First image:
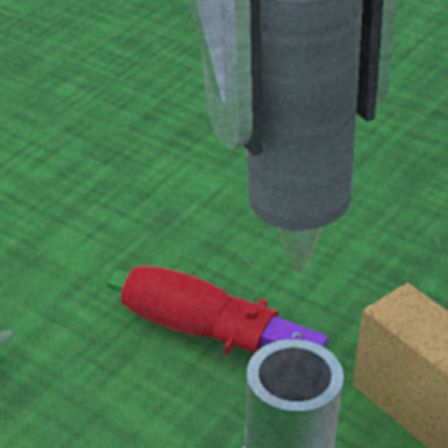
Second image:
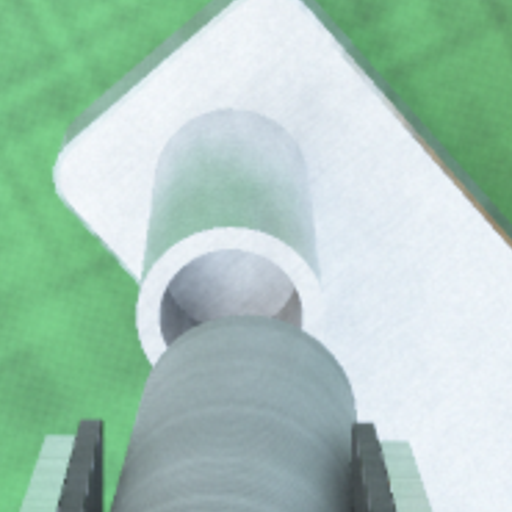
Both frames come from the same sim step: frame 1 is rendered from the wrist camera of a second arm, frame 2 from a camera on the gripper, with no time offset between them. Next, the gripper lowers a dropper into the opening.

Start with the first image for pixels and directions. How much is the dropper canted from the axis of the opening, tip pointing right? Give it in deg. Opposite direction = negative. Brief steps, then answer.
Tip at (299, 269)
50 mm back along its center line: (300, 25)
If it were straight, that would be at (318, 19)
The difference has a component of 17.3 px left
At about 6.81 px/mm, that's 17.3 / 6.81 = 2.5 mm
Its tail end leans asin(2.5 / 50) = 3° that way, so its tip points right
=> 3
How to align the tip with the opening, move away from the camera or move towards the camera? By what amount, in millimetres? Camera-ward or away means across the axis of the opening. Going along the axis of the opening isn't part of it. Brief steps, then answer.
The first image: tip at (299, 269), opening at (294, 373)
The second image: tip at (259, 342), opening at (230, 317)
Let g be the gap along the axis, d the offset away from the first image's camera, and s the offset to the right in the first image
s ≈ -0.7 mm
In the first image it looks 19.2 mm out along the axis: 0.67 g + 0.74 d = 19.2
In the second image it looks 2.2 mm out along the axis: 0.33 g - 0.8 d + 0.5 s = 2.2
Solving: g = 22.1 mm, d = 5.9 mm
=> Towards, 5.9 mm
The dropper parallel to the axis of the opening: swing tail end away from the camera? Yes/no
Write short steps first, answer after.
If it were straight, the dropper would be seen about 48° from end-on
It's seen about 46° from end-on
Its tail end leans 48 - 46 = 2° towards the camera, so its tip points away from the camera
=> Yes
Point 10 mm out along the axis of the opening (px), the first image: (297, 338)
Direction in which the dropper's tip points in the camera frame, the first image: [0.09, 0.66, 0.75]
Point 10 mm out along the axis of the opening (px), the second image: (230, 352)
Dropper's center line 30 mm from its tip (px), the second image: (239, 479)
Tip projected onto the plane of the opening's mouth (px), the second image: (256, 265)
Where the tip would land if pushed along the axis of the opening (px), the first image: (293, 351)
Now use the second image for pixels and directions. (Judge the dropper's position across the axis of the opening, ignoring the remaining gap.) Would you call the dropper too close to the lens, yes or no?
Yes
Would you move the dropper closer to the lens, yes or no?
No
